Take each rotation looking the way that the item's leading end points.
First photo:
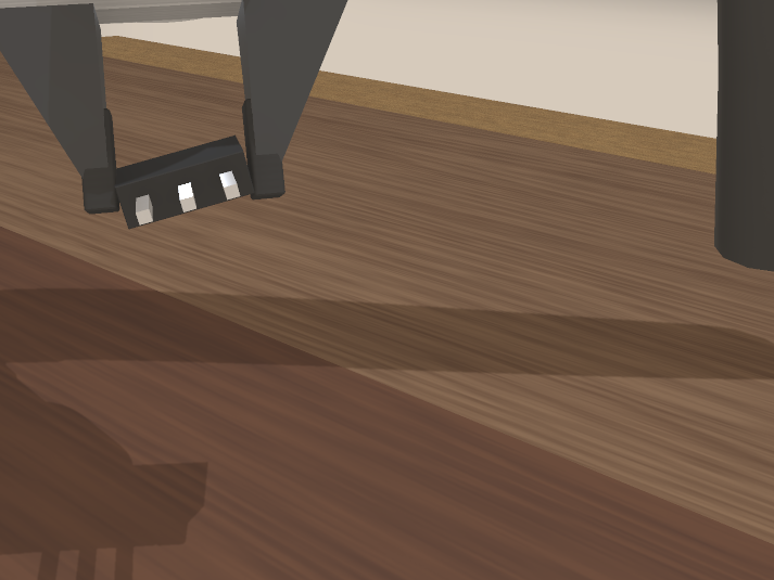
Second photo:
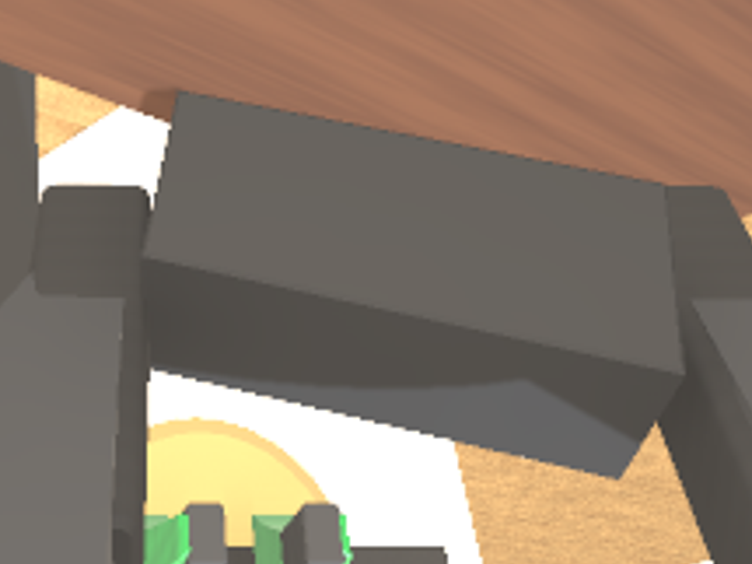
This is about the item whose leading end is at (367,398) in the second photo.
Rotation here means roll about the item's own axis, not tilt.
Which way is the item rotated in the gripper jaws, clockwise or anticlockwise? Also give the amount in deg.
11.6 deg clockwise

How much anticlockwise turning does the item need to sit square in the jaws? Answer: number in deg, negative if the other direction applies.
11.6
